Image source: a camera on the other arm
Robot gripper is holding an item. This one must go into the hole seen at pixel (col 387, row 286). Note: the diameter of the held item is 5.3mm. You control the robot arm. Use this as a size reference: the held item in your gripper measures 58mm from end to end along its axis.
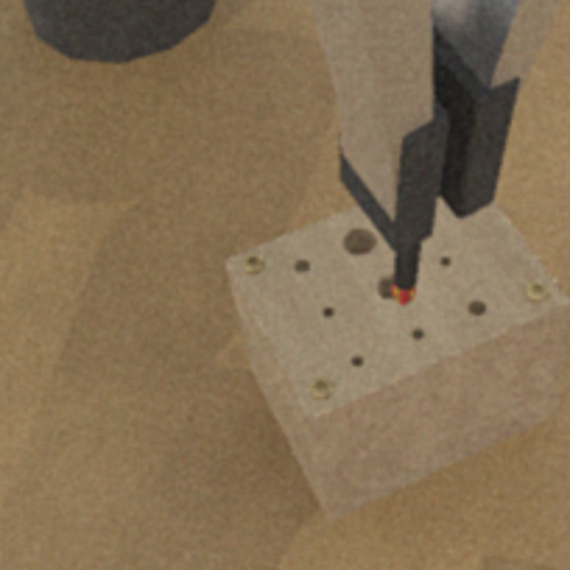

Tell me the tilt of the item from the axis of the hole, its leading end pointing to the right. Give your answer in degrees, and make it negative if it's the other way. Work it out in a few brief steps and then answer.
Leading end at (402, 299)
20 mm back along its center line: (407, 255)
If it were straight, that would be at (399, 243)
The difference has a component of 7.6 px to the right
At about 4.81 px/mm, that's 7.6 / 4.81 = 1.6 mm
Its top leans asin(1.6 / 20) = 5° that way, so its leading end points to the left
Final answer: -5
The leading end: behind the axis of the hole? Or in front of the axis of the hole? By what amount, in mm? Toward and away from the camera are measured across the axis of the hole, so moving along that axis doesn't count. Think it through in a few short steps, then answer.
Leading end at (402, 299), hole at (387, 286)
Gap along the axis ≈ 9.9 mm
Pushed straight in, it lands at (404, 324)
Its miss has a component of 39.3 px toward the viewer
Scale that way ≈ 3.53 px/mm
Offset = 39.3 / 3.53 = 11.1 mm
Final answer: 11.1 mm in front
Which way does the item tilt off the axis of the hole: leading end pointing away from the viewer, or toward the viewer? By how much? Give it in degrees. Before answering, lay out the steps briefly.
If it were straight, the item would be seen about 36° from end-on
It's seen about 27° from end-on
Its top leans 36 - 27 = 9° toward the viewer, so its leading end points away from the viewer
Final answer: 9° away
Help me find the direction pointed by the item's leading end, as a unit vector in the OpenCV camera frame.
[-0.01, 0.50, 0.87]
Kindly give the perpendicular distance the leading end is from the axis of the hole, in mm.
11.6
